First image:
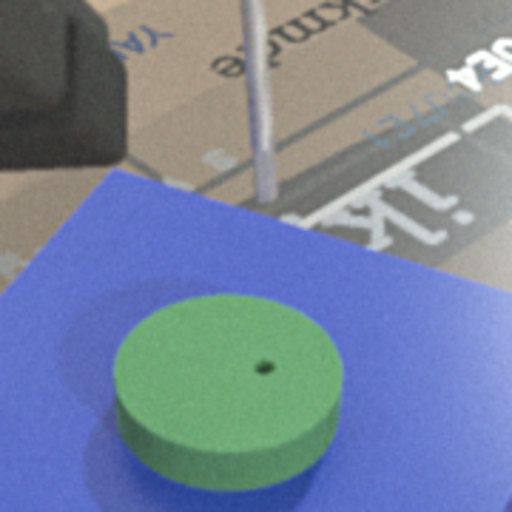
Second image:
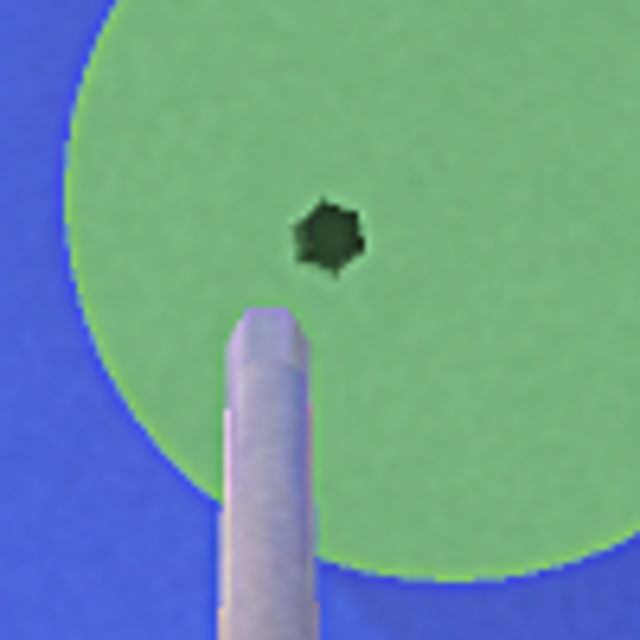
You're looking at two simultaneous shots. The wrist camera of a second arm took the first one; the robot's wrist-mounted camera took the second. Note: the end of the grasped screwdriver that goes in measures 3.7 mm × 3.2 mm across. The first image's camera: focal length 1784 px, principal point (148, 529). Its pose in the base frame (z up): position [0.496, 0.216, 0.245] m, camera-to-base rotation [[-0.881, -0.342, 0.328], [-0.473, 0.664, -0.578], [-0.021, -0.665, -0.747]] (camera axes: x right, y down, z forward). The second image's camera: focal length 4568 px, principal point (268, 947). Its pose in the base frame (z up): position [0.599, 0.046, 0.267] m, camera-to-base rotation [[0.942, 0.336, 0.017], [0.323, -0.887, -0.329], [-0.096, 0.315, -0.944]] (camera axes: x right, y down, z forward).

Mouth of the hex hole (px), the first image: (263, 366)
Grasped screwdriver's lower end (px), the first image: (266, 197)
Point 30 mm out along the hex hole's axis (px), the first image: (268, 235)
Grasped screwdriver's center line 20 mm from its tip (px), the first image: (258, 88)
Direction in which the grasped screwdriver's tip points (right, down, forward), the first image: [0.10, 0.72, 0.69]
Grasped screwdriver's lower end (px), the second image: (268, 341)
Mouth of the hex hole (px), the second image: (330, 238)
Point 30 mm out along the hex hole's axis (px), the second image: (277, 345)
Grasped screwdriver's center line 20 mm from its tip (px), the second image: (268, 466)
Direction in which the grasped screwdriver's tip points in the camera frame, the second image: [0.00, -0.38, 0.92]
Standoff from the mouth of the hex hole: 39.4 mm
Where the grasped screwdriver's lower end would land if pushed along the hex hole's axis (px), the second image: (339, 201)
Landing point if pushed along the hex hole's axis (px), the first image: (259, 373)

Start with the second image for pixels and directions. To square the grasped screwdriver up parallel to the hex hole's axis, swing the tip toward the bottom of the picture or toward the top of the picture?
Down

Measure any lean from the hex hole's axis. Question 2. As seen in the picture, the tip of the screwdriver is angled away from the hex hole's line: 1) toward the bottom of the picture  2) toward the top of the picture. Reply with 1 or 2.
2

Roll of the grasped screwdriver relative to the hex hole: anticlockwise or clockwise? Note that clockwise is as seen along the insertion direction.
Anticlockwise

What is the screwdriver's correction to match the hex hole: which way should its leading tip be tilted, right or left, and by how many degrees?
Right, 5.5 degrees

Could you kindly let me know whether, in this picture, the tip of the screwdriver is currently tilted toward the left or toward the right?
The tip is tilted toward the left.

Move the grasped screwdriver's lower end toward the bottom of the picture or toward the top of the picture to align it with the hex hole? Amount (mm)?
Down, 2.0 mm
